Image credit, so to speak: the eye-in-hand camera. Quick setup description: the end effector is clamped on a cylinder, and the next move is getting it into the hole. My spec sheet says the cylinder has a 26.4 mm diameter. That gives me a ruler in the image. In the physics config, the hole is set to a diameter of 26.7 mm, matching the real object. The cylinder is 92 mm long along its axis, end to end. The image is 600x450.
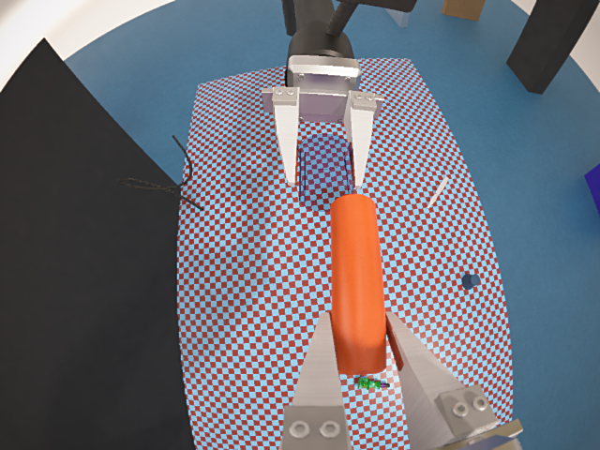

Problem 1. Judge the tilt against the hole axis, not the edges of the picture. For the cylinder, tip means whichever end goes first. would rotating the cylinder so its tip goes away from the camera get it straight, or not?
no

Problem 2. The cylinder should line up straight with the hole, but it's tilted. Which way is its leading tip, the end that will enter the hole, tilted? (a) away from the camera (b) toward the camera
a

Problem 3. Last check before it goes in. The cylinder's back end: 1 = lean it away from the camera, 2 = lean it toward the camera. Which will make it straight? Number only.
1

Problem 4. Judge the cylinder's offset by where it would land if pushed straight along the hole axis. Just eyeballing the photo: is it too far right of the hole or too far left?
It's too far right.

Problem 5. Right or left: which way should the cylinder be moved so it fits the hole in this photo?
left
